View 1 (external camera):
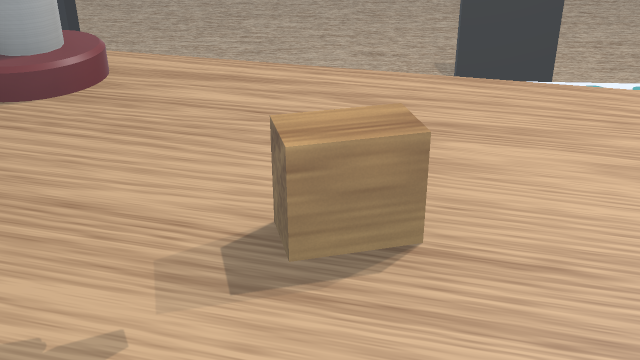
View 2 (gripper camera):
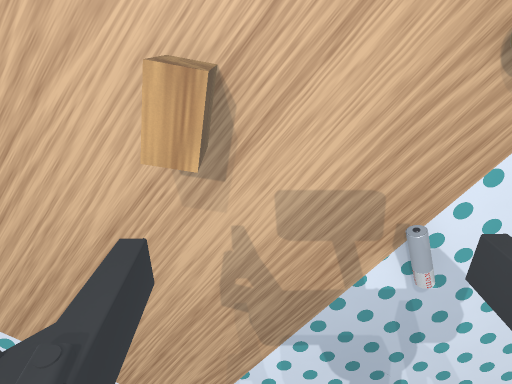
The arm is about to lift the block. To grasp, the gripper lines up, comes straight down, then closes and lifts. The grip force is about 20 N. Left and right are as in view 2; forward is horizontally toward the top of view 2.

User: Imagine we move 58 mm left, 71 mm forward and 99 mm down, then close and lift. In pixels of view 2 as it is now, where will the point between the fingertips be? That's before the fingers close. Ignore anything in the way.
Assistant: [175, 25]

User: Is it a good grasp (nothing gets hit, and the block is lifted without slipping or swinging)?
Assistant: No.

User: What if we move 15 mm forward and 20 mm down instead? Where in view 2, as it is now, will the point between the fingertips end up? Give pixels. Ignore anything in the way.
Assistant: [306, 191]

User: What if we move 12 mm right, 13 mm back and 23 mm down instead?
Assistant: [329, 250]

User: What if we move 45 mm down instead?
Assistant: [295, 197]

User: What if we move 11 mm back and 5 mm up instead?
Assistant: [313, 297]

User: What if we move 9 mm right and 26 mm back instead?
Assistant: [331, 317]

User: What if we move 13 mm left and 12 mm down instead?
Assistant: [270, 239]

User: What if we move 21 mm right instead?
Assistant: [376, 259]
